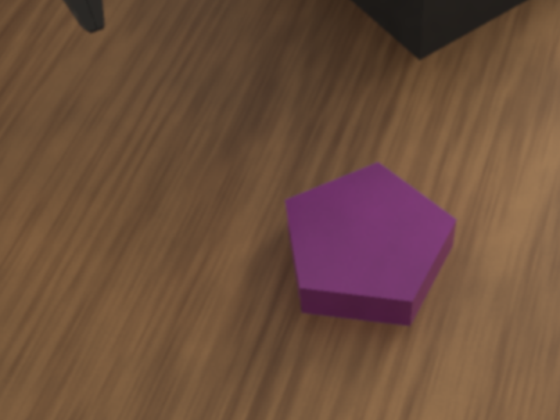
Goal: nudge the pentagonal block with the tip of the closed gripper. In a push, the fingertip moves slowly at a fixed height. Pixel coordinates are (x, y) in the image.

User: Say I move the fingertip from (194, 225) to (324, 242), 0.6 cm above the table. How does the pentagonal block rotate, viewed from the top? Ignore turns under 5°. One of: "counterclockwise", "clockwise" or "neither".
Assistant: neither
